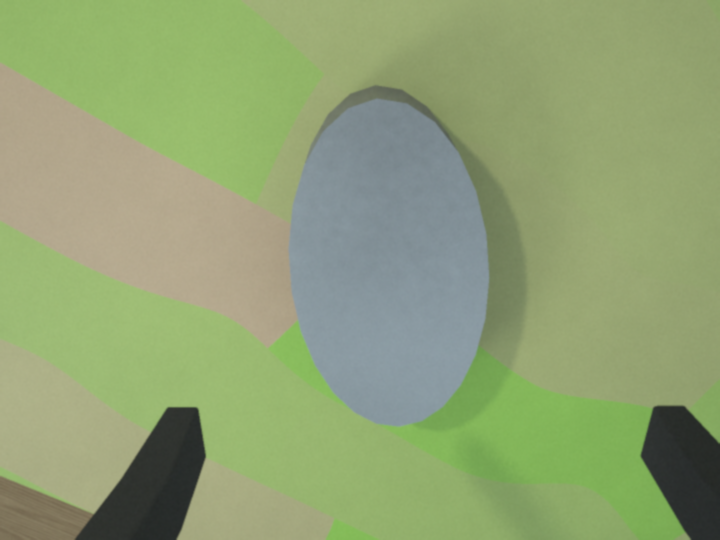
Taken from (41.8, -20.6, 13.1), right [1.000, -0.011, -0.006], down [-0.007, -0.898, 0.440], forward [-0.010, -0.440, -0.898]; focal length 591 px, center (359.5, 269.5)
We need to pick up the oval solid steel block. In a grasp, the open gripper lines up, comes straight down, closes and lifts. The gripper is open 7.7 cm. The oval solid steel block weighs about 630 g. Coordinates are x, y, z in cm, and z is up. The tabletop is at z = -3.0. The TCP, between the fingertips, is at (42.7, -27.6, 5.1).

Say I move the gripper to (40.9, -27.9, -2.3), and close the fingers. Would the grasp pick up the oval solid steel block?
No.

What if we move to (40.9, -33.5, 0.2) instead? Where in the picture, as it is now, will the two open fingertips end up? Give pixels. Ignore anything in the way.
(208, 472) and (471, 472)

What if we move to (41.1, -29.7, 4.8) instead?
(138, 503) and (533, 502)
